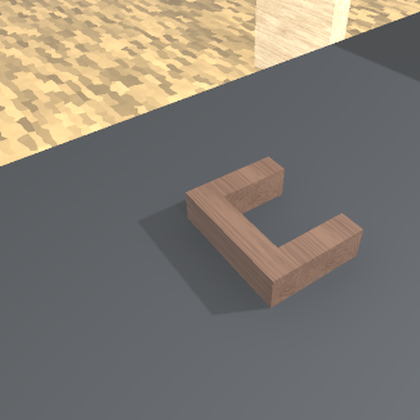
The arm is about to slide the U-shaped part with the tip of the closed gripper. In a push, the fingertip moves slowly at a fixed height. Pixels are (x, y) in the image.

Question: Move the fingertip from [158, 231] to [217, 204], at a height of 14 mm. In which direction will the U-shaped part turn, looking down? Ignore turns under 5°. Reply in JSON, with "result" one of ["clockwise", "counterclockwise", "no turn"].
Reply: {"result": "clockwise"}
